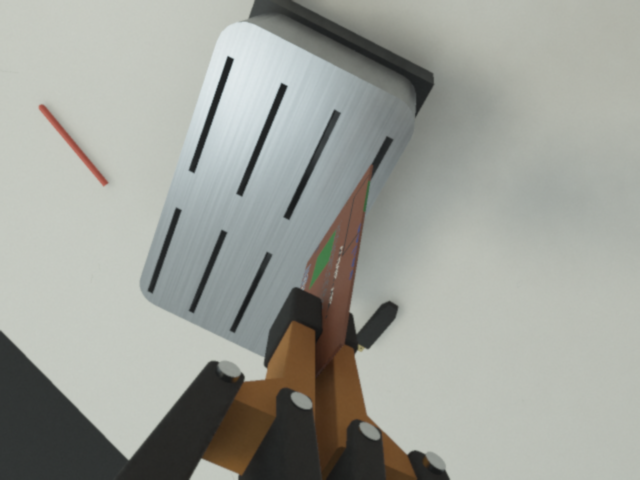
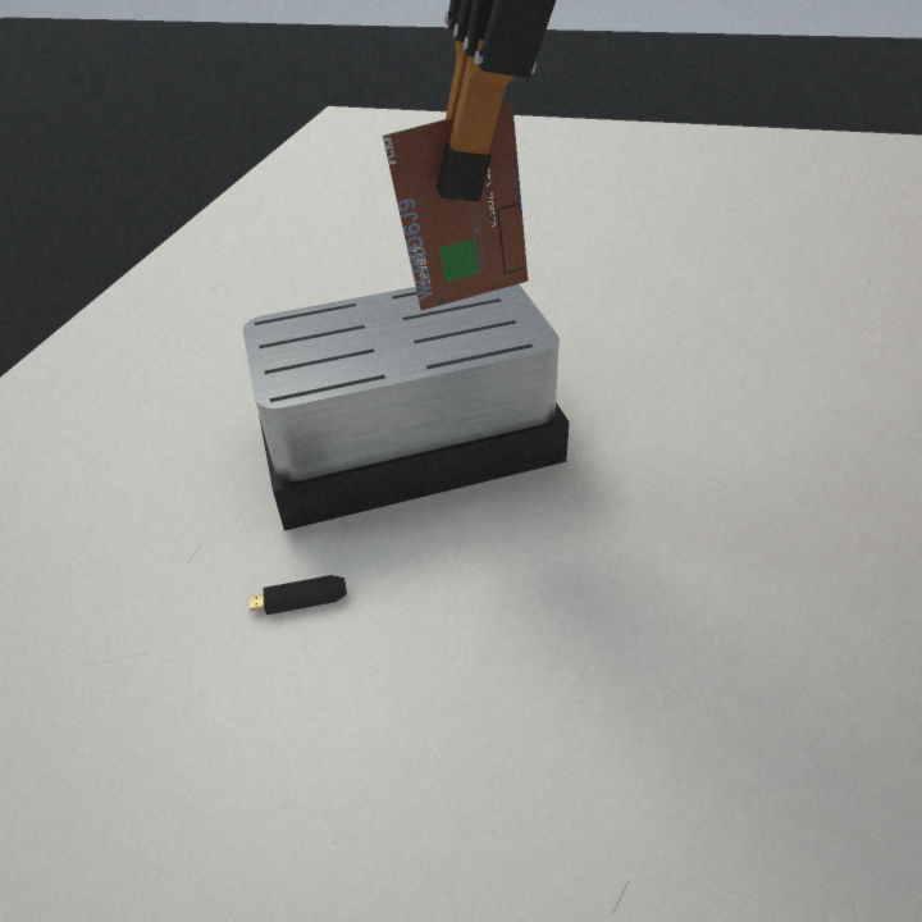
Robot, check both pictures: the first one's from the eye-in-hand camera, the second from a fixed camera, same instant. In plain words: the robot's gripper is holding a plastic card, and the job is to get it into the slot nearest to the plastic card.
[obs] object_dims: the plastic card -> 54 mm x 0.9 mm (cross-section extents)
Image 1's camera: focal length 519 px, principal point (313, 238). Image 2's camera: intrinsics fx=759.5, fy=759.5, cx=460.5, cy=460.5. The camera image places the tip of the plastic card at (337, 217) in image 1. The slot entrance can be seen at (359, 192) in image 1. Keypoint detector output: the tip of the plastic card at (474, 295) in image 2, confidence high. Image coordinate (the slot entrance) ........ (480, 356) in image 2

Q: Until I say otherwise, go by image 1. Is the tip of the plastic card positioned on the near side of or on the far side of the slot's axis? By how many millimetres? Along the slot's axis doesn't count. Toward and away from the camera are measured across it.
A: near side, 0.9 mm

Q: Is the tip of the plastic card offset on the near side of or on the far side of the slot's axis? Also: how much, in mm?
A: near side, 0.9 mm

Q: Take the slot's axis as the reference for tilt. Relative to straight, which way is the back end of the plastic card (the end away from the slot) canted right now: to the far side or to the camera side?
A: Far side

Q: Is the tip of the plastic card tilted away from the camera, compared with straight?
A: No

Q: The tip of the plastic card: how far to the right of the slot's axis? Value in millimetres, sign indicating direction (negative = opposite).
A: -5.8

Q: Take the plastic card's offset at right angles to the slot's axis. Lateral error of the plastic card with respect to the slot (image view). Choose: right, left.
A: Left

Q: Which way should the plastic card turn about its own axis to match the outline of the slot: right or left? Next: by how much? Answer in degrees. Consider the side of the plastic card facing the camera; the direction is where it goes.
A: left, 3°

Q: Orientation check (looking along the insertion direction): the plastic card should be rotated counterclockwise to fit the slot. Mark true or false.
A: True

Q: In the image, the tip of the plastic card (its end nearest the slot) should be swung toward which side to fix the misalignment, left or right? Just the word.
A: right

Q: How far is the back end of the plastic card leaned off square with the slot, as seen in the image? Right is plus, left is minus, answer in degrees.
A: 3°
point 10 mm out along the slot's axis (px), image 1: (357, 201)
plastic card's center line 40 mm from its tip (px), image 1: (321, 285)
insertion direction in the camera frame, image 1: [0.19, -0.46, 0.87]
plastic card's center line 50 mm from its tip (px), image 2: (460, 201)
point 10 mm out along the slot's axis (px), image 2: (479, 339)
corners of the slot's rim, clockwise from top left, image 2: (425, 365), (531, 343), (533, 347), (427, 369)
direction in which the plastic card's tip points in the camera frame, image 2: [0.14, 0.66, 0.74]
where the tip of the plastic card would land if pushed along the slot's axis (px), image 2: (476, 350)
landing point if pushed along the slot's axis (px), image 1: (347, 187)

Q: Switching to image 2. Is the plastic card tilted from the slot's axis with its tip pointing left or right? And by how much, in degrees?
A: right, 6°

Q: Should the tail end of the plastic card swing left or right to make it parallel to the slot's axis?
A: right
